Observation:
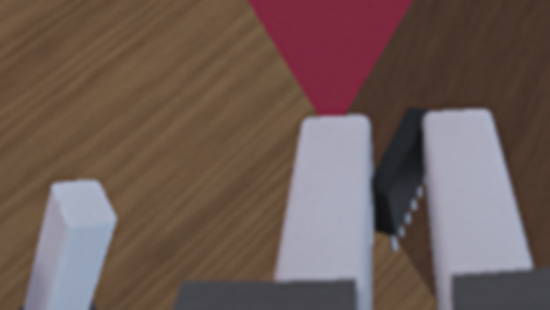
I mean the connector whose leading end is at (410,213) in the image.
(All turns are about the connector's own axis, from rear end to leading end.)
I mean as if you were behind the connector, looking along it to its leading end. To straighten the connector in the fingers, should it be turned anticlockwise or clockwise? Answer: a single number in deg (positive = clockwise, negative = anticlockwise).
-23
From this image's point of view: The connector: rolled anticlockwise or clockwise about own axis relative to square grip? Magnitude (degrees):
23 degrees clockwise
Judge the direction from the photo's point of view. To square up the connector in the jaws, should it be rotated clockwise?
no
